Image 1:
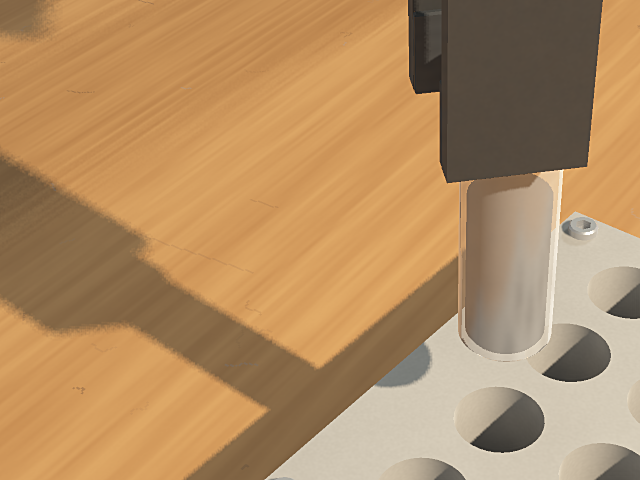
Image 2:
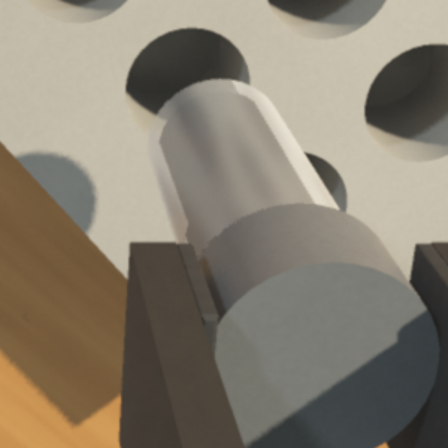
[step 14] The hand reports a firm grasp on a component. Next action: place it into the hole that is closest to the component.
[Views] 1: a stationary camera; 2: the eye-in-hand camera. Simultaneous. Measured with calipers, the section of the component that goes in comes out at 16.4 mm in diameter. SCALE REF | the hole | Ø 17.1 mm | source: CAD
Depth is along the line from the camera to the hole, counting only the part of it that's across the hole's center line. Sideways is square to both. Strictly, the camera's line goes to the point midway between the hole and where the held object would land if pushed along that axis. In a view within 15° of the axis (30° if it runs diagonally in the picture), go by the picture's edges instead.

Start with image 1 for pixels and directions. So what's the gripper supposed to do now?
It's lined up and straight, so push it straight in.
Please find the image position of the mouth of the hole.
(499, 418)
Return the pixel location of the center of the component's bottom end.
(504, 333)
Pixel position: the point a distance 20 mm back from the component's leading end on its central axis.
(507, 244)
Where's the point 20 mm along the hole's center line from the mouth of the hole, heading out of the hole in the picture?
(502, 340)
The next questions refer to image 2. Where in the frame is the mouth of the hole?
(187, 88)
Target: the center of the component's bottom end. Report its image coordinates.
(214, 141)
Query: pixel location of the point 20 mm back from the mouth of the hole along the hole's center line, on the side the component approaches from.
(211, 138)
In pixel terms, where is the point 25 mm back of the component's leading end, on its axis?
(253, 224)
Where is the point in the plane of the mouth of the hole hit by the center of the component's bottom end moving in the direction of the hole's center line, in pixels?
(187, 86)
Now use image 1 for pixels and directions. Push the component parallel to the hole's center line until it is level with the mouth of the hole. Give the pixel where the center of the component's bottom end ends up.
(500, 418)
